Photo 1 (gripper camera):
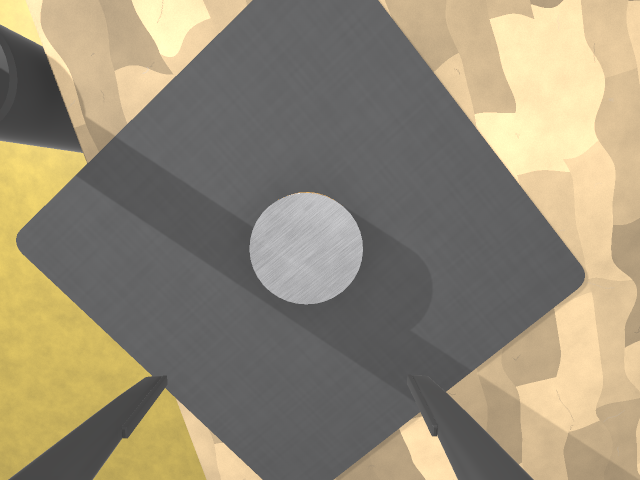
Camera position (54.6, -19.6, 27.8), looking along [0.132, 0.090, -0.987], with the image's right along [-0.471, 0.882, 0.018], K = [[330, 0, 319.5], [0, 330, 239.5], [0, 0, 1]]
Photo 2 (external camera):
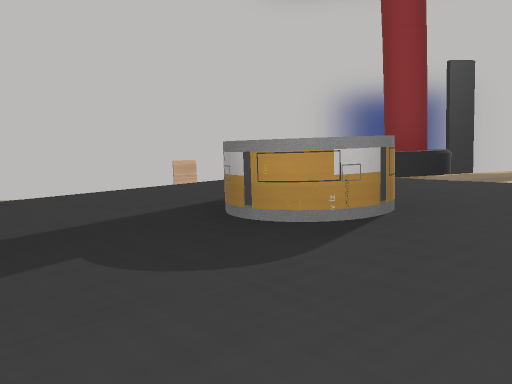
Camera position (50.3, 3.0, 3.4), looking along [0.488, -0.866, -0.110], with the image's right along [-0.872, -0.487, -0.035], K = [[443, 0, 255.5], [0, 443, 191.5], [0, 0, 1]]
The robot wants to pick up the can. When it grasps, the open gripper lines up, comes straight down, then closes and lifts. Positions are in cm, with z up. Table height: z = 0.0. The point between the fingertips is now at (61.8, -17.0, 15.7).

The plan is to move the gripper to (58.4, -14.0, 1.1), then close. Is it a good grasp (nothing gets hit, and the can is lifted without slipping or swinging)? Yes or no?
No

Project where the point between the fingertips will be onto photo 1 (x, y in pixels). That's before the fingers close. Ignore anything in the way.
(352, 260)

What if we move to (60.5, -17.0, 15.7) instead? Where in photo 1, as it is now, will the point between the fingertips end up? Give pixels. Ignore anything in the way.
(302, 353)

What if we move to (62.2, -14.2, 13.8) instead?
(341, 388)
